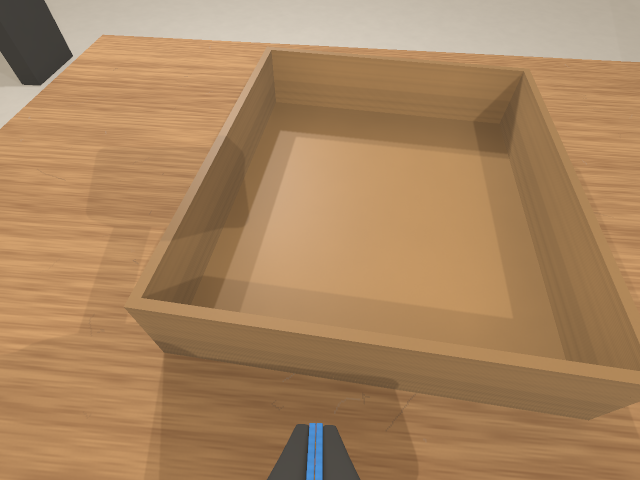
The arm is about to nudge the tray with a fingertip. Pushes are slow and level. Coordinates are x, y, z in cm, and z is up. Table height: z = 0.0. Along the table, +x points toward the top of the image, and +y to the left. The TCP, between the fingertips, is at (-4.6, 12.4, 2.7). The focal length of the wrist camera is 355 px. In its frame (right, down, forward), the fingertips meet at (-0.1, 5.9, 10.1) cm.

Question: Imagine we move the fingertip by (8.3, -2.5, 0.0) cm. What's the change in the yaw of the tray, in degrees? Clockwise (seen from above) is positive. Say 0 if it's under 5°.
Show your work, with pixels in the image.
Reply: The push goes from (315, 448) to (374, 227).
In the image, it goes mostly up.
The center of mass is at (381, 193). Projected to the push's height, it's at (385, 170).
The push's line passes through the center of mass.
Pushing up, through the center of mass, slides it with almost no turn.
Answer: 0
